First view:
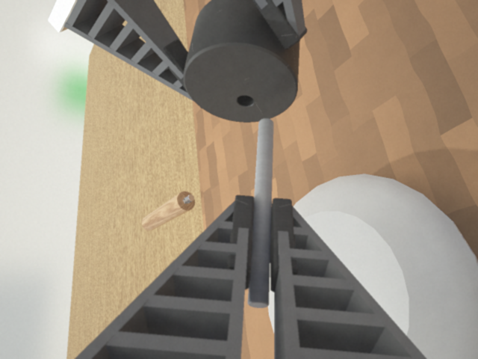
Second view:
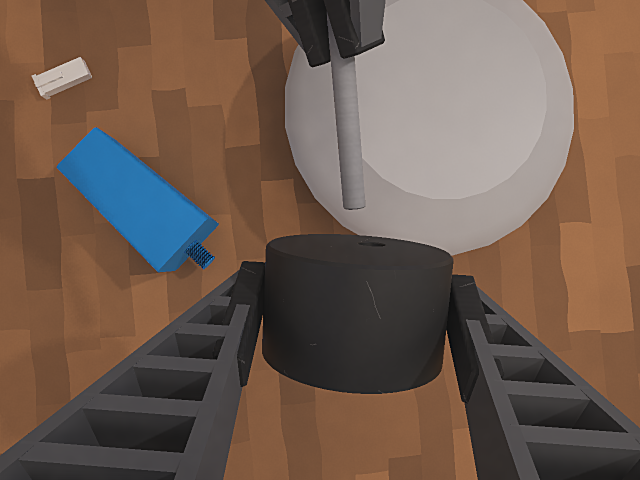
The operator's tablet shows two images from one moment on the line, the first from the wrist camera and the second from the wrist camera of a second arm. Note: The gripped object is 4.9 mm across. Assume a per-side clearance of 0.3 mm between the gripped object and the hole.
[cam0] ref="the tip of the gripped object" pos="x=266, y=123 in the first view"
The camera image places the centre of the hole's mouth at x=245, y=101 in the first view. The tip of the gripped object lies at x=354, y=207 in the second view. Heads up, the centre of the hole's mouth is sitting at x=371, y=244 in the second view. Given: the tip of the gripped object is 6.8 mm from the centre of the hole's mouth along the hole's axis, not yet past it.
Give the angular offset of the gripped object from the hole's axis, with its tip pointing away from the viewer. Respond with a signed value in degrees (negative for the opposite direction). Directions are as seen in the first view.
10
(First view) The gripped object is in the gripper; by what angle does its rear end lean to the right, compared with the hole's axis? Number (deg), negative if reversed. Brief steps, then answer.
Tip at x=266, y=123
50 mm back along its center line: x=259, y=271
If it were straight, that would be at x=252, y=280
The difference has a component of 5.2 px to the right
At about 3.97 px/mm, that's 5.2 / 3.97 = 1.3 mm
Its rear end leans asin(1.3 / 50) = 1° that way, so its tip points to the left
=> 1
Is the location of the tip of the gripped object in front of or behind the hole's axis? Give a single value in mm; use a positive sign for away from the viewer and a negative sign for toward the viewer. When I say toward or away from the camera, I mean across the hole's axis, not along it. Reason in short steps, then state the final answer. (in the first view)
The first view: tip at x=266, y=123, hole at x=245, y=101
The second view: tip at x=354, y=207, hole at x=371, y=244
Let g be the gap along the axis, d the offset away from the first view's camera, and s the offset to the right in the first view
s ≈ 7.6 mm
In the first view it looks 6.0 mm out along the axis: 0.78 g + 0.62 d - 0.03 s = 6.0
In the second view it looks -4.3 mm across the axis (right is positive): 0.71 d - 0.71 s = -4.3
Solving: g = 6.8 mm, d = 1.5 mm
=> 1.5
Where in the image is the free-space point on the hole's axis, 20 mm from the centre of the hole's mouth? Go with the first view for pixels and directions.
x=238, y=153
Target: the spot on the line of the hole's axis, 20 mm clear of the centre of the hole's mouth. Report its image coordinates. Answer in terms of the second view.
x=378, y=145
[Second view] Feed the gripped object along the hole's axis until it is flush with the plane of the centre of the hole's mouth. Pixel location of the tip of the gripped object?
x=352, y=238
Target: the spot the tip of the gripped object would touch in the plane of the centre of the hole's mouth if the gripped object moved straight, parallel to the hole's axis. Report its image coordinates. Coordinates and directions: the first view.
x=267, y=106
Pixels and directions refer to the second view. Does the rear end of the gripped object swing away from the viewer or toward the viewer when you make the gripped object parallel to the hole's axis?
away
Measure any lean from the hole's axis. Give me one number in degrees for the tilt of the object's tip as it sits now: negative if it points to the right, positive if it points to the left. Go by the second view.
-8°
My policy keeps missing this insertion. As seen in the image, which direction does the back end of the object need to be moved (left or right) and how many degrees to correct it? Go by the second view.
Right, 8 degrees
